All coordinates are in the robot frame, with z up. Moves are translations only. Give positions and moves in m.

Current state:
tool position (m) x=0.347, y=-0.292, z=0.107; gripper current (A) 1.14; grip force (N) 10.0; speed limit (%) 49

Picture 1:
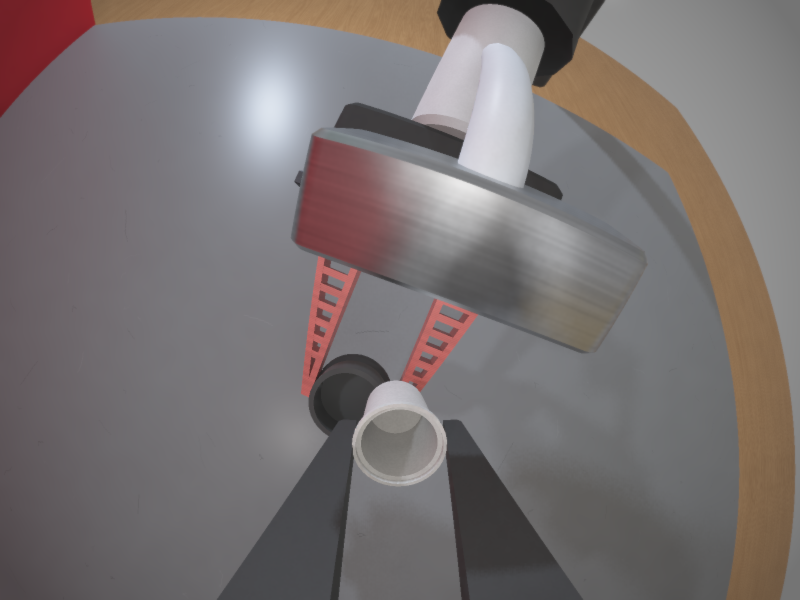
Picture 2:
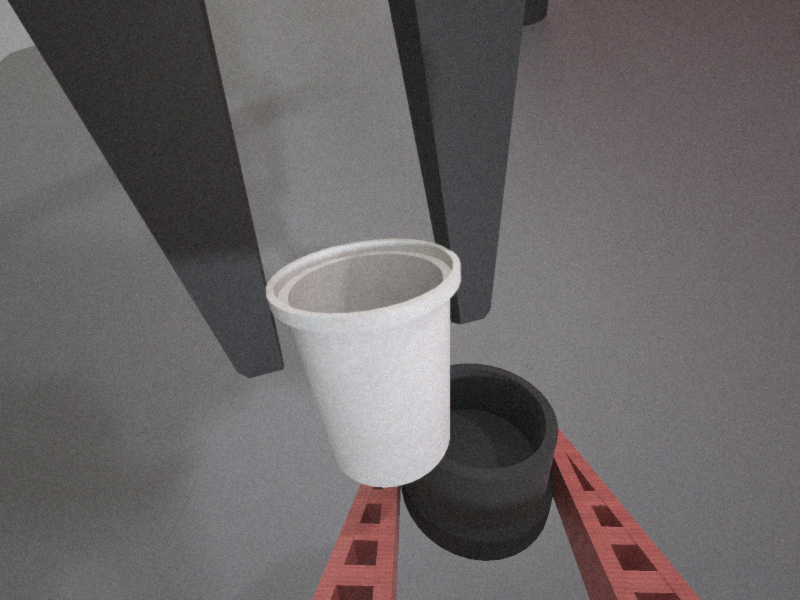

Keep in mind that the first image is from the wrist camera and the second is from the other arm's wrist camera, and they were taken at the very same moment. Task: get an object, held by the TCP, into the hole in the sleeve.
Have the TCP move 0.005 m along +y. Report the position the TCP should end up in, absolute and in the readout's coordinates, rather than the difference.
x=0.347, y=-0.287, z=0.107
